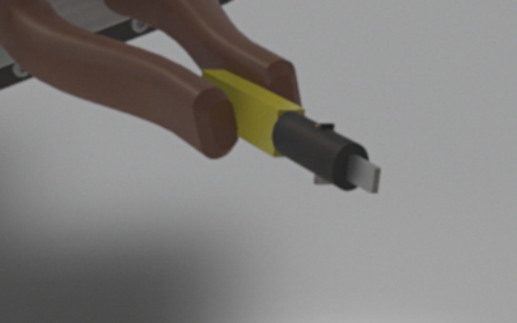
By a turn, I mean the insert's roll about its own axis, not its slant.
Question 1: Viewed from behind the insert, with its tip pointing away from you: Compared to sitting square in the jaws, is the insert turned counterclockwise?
yes
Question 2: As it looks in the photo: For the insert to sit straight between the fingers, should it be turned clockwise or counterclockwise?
counterclockwise
